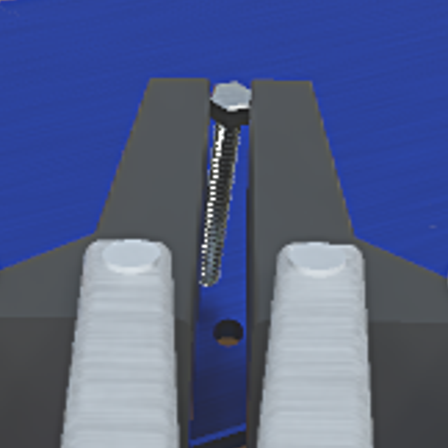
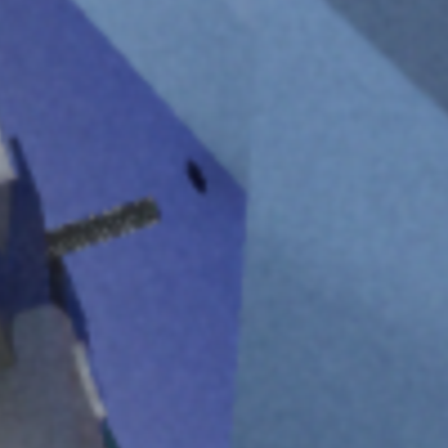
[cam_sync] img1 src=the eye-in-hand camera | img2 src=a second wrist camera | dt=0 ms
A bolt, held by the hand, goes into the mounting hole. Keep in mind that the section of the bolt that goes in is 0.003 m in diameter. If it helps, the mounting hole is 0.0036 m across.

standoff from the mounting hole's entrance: 3 mm
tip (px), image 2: (155, 208)

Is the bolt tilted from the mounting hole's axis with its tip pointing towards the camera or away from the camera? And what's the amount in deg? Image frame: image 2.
5° towards
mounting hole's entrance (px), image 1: (228, 332)

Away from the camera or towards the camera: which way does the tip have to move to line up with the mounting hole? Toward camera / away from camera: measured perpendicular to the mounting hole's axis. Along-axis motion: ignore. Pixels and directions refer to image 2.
towards

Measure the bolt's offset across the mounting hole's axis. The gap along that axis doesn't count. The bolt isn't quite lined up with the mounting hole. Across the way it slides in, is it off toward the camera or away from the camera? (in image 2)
away
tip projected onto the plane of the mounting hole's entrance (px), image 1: (205, 294)
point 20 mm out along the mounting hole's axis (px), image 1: (233, 197)
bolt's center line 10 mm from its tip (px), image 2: (53, 243)
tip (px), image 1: (206, 277)
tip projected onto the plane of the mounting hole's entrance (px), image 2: (180, 196)
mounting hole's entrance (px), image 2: (196, 177)
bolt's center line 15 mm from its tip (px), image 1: (222, 167)

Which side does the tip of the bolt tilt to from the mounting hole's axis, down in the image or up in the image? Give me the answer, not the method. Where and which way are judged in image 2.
down

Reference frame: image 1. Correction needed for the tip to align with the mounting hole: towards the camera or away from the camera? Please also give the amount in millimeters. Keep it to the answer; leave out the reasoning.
5 mm towards

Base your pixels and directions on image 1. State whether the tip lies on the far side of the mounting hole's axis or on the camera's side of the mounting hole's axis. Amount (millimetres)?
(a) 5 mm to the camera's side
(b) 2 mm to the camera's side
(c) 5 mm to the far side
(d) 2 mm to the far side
c

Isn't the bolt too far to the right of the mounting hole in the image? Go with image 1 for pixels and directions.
No

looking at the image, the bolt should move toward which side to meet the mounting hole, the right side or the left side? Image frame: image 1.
the right side
